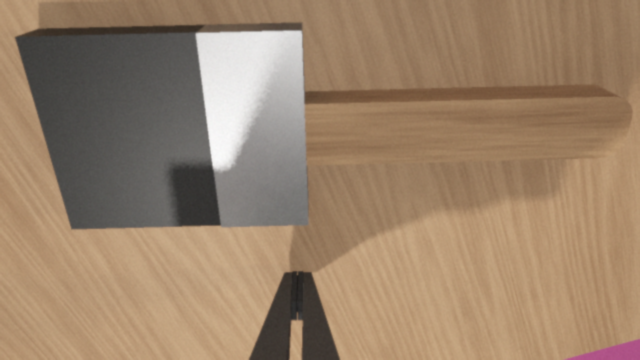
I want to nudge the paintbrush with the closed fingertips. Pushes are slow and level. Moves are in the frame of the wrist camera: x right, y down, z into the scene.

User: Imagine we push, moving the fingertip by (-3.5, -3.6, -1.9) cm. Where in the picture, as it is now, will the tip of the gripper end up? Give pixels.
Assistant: (177, 171)

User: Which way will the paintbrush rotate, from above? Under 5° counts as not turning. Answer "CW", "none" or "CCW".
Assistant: CW
